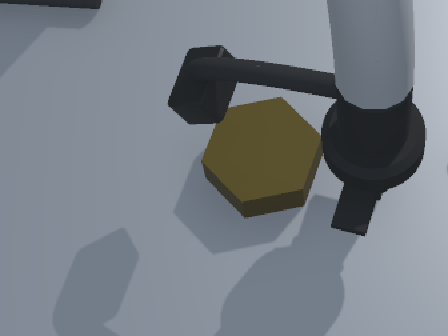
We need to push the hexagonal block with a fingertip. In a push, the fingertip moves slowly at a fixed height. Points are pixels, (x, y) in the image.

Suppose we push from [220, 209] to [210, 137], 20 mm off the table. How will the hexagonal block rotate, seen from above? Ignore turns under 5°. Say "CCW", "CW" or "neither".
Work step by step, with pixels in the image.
In the image, it goes mostly up.
The center of mass is at [263, 157]. Projected to the push's height, it's at [262, 152].
The push's line passes left of the center of mass.
Pushing up, left of the center of mass, turns it clockwise.
Answer: CW
